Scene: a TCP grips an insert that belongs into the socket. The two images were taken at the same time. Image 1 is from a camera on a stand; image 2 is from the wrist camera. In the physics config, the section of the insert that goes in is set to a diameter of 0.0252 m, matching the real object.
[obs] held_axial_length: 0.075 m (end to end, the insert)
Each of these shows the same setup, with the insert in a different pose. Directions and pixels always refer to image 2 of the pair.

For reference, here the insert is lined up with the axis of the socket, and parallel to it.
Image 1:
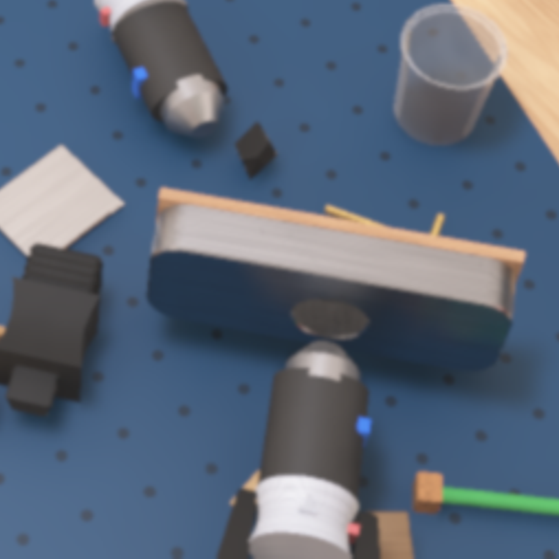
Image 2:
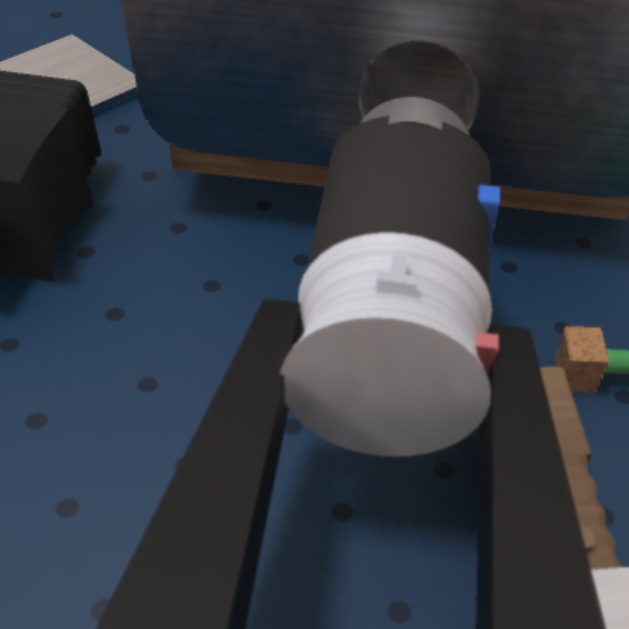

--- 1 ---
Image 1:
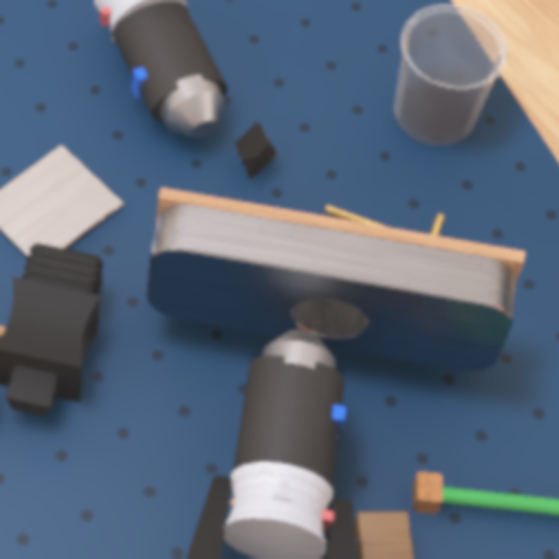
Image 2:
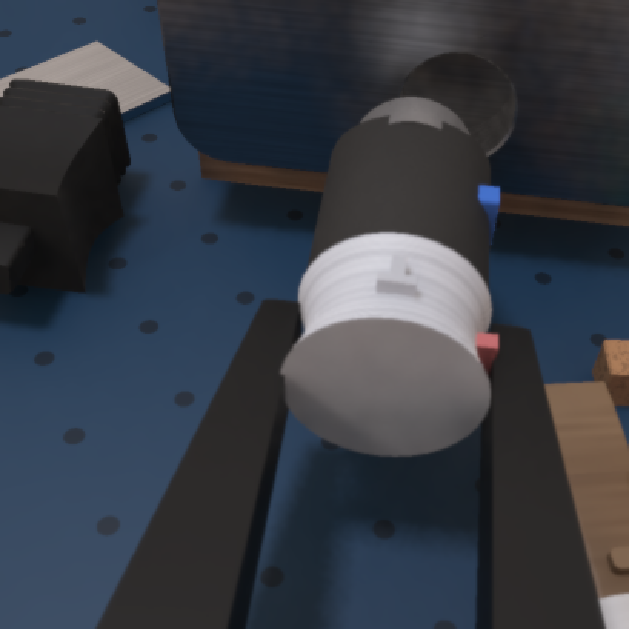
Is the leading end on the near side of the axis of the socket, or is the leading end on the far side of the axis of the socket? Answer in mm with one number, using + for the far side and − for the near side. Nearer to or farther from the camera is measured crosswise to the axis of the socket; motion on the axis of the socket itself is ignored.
0
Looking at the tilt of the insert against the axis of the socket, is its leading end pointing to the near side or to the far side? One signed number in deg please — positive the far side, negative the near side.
0
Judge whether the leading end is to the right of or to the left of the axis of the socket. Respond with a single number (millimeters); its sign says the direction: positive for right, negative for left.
-9

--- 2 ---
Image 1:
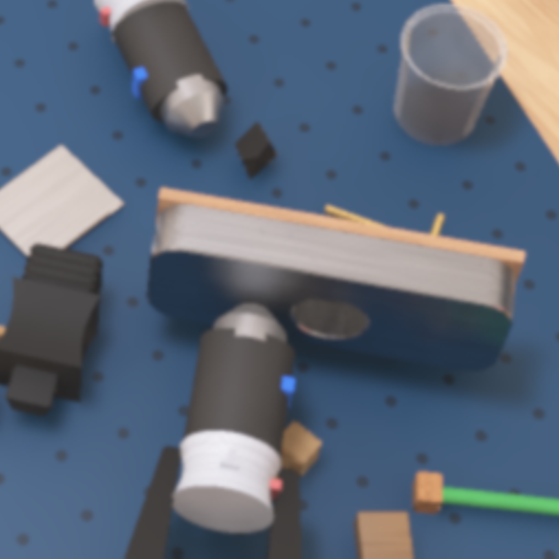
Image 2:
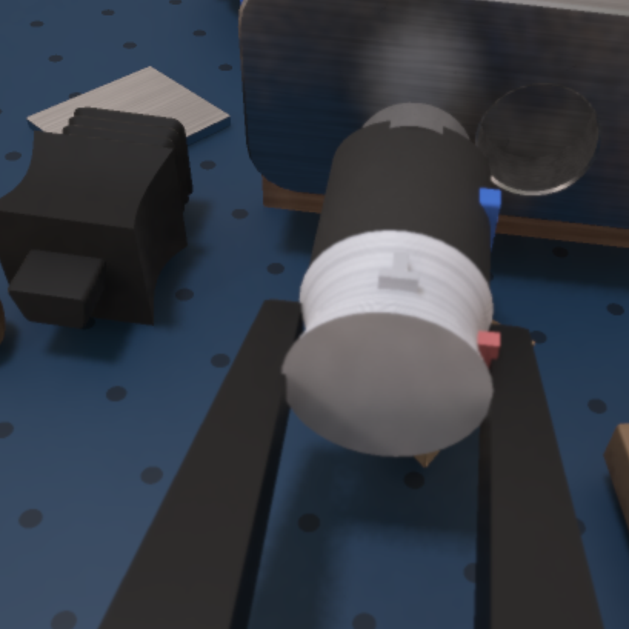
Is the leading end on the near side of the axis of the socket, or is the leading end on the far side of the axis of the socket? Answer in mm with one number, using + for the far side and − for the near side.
-3
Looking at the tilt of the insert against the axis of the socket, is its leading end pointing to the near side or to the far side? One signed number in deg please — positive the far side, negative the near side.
1
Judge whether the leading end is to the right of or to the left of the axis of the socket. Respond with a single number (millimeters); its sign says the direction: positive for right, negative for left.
-26

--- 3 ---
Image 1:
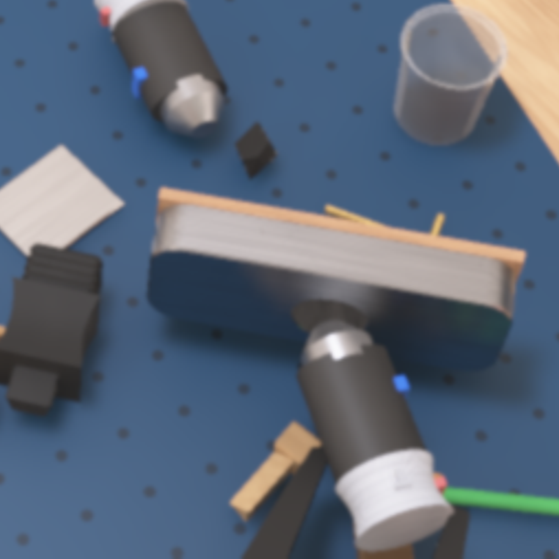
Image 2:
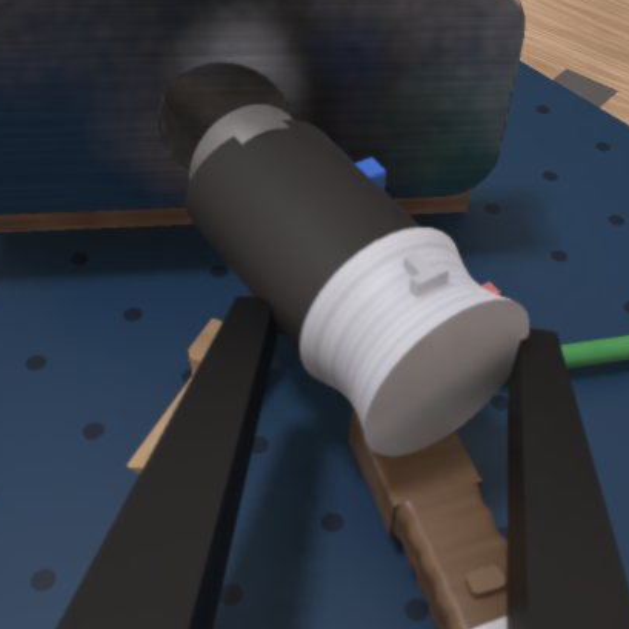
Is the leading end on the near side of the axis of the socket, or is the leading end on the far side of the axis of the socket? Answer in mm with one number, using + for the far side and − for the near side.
2
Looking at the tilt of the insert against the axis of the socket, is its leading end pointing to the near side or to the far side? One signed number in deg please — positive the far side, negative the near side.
0
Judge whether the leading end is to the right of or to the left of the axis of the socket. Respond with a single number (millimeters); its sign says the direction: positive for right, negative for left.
0

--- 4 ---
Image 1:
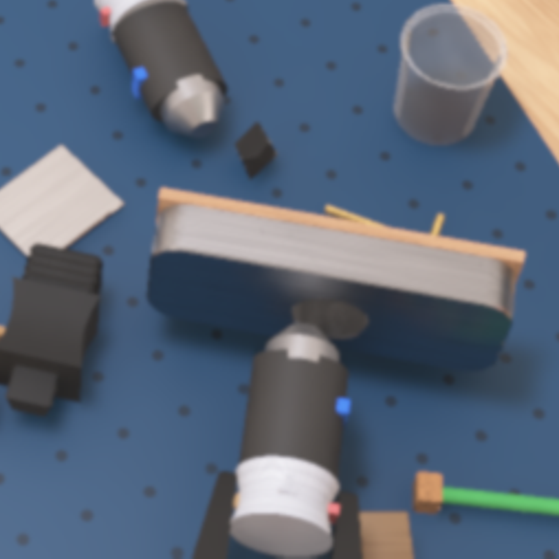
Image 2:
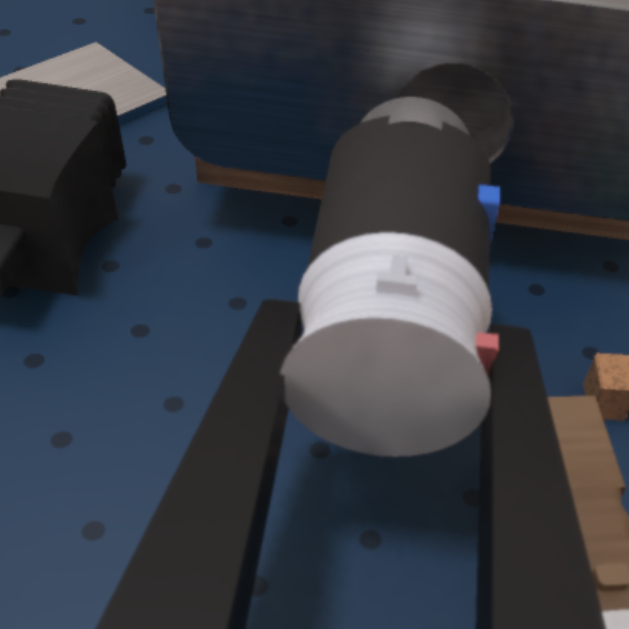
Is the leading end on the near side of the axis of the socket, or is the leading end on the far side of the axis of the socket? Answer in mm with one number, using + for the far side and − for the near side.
-2
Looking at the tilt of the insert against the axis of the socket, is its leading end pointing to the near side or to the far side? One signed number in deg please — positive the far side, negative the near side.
0
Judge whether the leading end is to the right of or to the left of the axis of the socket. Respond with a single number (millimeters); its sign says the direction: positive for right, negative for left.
-8
